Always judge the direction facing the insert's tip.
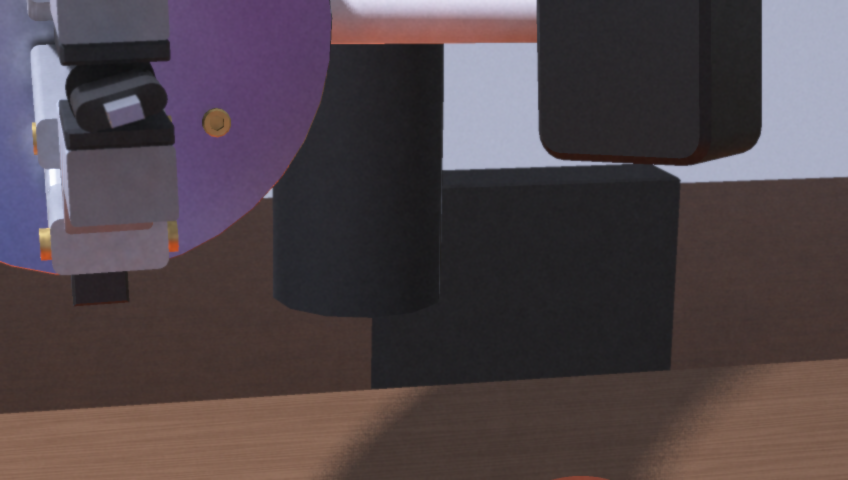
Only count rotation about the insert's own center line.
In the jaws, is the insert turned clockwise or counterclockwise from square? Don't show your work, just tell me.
Counterclockwise
